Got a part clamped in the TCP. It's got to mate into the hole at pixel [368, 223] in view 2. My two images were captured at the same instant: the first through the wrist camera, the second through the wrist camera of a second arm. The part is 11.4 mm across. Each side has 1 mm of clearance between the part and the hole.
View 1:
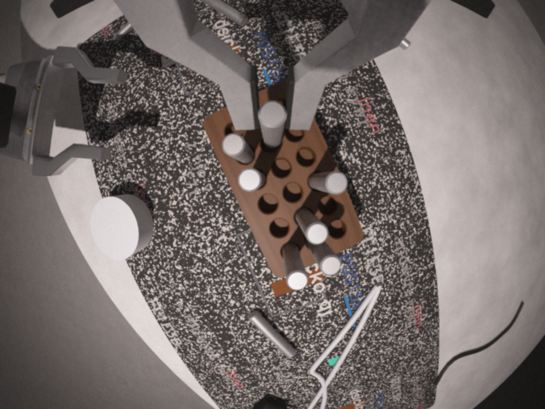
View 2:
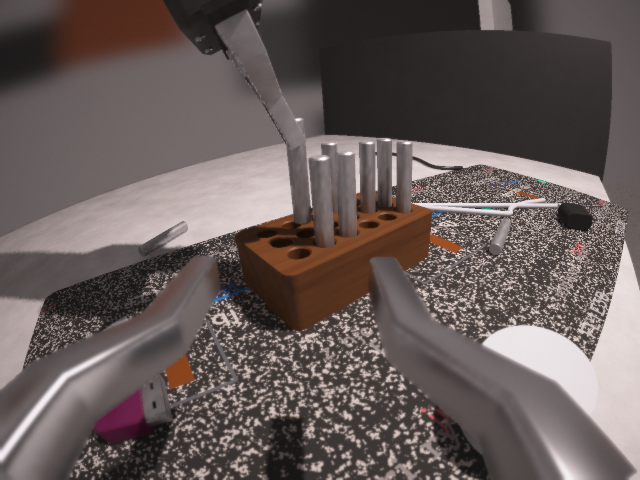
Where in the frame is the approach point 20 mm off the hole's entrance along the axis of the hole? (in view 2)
(368, 195)

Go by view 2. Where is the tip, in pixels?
(303, 221)

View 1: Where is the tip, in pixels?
(272, 139)

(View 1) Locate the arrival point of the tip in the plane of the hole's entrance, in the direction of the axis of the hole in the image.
(272, 141)

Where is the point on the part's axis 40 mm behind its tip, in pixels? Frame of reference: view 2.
(297, 159)

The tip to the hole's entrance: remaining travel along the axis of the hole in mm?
7 mm

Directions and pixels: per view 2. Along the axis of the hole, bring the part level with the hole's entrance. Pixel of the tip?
(304, 232)

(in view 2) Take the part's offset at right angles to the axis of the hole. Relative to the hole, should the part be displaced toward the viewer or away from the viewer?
Away from the viewer

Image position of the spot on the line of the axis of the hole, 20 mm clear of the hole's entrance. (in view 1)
(267, 207)

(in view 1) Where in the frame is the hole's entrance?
(268, 204)

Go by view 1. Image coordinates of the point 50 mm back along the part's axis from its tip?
(272, 121)
